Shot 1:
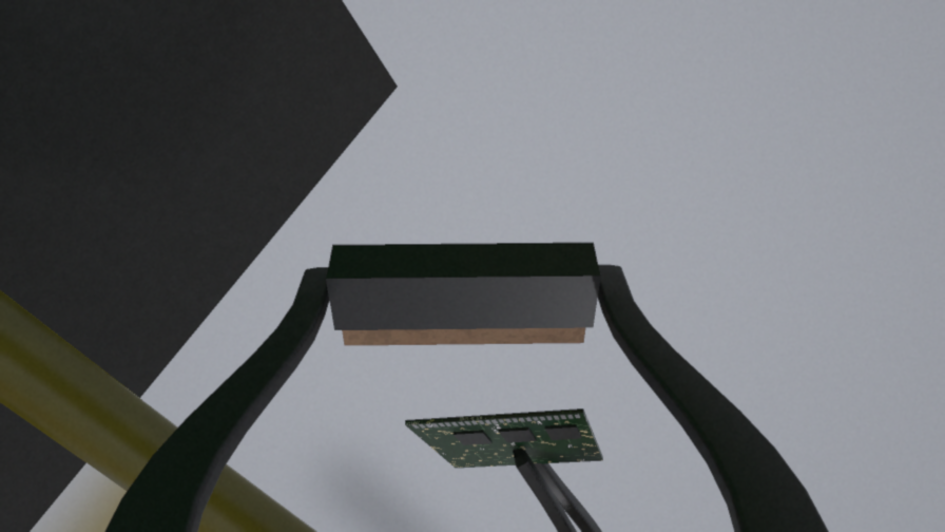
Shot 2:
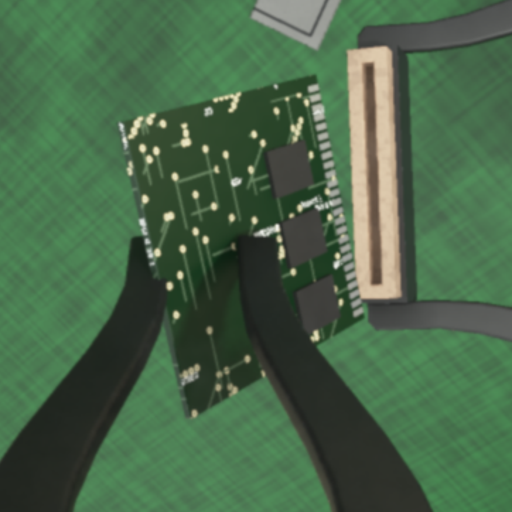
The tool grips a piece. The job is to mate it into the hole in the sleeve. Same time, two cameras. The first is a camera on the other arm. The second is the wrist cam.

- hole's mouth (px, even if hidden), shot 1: (464, 331)
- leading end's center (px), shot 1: (491, 416)
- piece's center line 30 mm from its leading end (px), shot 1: (512, 442)
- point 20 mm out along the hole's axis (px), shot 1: (464, 382)
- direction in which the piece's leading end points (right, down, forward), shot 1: [-0.24, -0.44, -0.87]
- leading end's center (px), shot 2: (338, 198)
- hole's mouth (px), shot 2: (371, 173)
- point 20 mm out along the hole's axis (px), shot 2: (354, 167)
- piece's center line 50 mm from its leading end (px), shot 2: (183, 262)
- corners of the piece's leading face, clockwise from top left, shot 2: (311, 78), (317, 77), (364, 314), (358, 315)
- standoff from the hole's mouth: 36 mm
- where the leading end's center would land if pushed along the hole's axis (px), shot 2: (370, 205)
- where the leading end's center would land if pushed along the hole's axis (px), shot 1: (494, 329)

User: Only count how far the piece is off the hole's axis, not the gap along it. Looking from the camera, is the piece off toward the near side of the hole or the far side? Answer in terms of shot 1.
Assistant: Far side

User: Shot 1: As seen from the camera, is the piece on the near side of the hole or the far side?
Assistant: far

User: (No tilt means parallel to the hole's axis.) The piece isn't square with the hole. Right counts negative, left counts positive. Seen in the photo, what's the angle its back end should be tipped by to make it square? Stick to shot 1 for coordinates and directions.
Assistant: 14°

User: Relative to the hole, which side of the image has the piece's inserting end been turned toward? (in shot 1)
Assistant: Left

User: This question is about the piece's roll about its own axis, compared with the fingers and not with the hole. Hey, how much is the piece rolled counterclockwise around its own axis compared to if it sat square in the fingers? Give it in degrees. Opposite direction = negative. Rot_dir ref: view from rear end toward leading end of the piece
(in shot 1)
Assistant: +17

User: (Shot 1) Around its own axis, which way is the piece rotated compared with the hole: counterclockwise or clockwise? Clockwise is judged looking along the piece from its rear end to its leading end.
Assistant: counterclockwise

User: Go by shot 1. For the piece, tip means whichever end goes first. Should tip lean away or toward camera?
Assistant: away

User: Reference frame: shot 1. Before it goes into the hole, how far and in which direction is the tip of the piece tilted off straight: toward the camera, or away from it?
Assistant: 22° toward the camera
